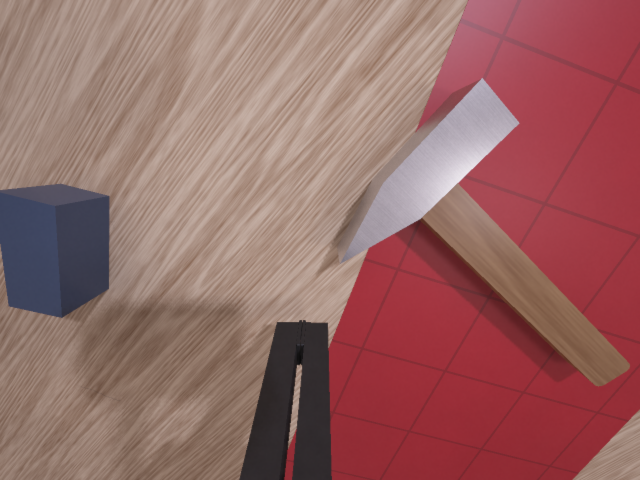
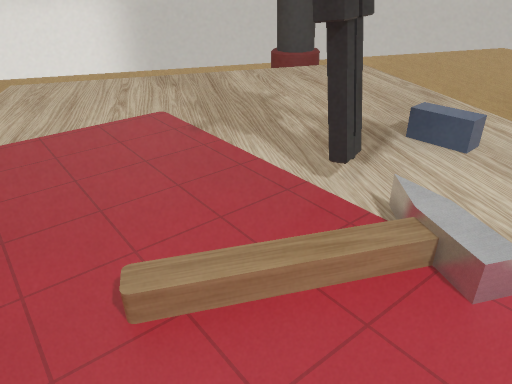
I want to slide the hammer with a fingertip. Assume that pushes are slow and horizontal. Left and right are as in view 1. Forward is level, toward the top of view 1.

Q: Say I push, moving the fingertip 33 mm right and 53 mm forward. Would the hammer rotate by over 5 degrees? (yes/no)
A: yes
